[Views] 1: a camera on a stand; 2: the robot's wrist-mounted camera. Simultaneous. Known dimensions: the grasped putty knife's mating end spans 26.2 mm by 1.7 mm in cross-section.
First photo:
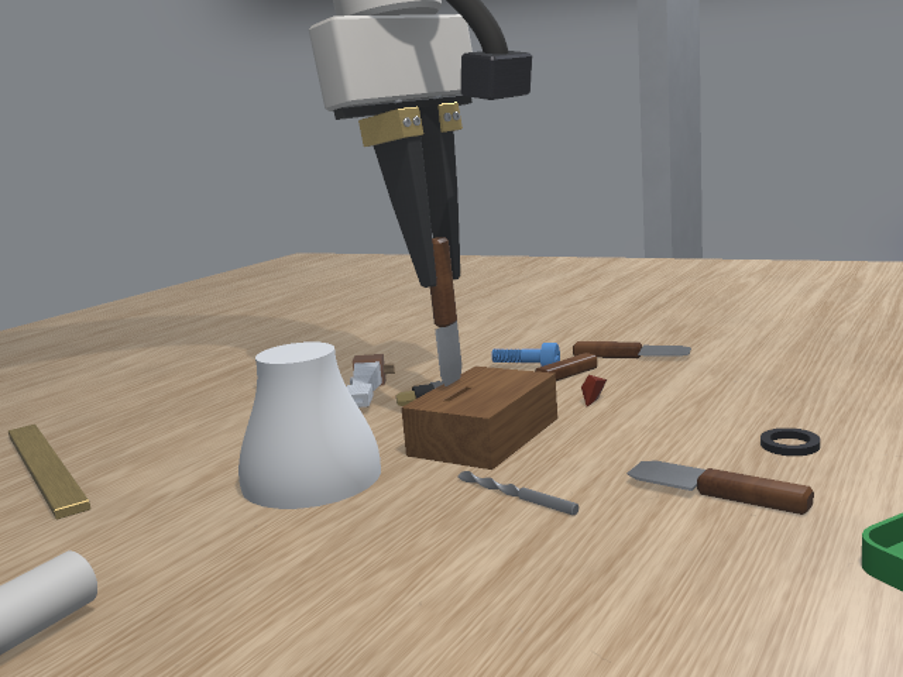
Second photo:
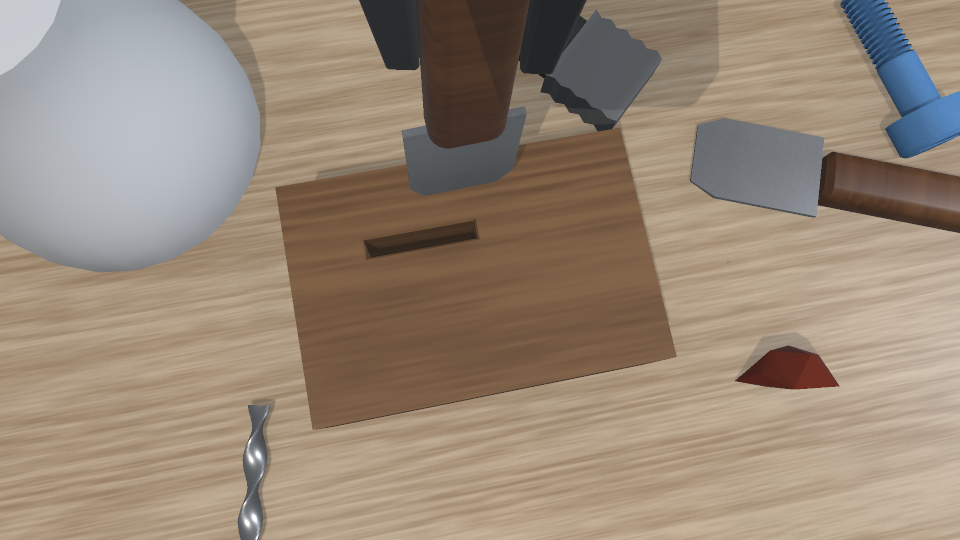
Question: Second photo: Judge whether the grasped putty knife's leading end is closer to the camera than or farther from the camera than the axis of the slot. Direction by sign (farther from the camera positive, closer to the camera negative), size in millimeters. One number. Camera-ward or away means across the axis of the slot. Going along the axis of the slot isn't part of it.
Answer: 13.2
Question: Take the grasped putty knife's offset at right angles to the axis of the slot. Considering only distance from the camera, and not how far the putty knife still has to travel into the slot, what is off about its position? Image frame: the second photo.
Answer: It is too far from the camera
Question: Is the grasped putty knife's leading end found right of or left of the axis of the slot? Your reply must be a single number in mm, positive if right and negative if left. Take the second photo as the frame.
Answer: 10.6
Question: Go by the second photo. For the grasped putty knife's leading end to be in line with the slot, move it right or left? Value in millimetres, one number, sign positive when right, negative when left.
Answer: -10.6
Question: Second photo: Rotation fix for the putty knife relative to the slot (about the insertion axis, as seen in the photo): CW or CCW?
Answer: CW
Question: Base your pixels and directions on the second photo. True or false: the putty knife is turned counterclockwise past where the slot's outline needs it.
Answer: True
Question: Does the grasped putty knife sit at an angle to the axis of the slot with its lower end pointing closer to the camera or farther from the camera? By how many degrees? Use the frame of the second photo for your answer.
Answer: closer, 1.9°
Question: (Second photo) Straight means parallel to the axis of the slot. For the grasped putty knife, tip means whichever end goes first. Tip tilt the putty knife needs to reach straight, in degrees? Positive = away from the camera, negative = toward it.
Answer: +1.9°
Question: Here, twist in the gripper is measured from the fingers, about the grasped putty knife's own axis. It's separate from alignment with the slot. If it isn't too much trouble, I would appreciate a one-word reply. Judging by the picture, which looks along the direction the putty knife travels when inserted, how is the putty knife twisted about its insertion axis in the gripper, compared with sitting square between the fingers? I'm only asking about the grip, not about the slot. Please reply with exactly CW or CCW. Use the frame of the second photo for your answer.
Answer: CCW
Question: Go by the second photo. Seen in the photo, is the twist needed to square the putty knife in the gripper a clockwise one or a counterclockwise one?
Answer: It's a clockwise twist.
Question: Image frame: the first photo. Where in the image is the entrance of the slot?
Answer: (457, 393)
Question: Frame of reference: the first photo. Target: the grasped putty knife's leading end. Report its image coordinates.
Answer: (452, 382)
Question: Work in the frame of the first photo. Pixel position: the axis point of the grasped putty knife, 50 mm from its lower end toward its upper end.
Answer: (444, 310)
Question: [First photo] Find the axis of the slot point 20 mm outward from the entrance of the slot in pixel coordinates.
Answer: (454, 364)
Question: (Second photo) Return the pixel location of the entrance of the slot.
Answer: (420, 238)
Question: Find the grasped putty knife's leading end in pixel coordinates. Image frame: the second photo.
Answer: (460, 187)
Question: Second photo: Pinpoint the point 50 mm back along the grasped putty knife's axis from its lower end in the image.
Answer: (465, 99)
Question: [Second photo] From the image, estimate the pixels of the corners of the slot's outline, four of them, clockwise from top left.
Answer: (363, 240), (474, 220), (477, 237), (366, 258)
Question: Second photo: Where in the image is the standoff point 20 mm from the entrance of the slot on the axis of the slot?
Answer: (418, 218)
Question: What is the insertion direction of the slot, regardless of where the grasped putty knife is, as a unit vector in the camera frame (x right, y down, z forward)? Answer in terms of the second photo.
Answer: [-0.05, 0.19, 0.98]
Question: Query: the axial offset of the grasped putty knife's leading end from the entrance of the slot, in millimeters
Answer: 2.8 mm
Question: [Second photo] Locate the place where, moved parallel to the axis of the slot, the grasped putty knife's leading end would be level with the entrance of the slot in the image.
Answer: (460, 190)
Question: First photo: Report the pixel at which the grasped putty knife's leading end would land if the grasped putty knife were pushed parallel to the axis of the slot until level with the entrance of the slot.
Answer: (453, 386)
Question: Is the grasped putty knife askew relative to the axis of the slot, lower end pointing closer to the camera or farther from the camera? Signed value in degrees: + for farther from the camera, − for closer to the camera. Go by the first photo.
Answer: -1.1
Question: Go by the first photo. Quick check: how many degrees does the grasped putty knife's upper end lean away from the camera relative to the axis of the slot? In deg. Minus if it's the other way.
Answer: 1.1
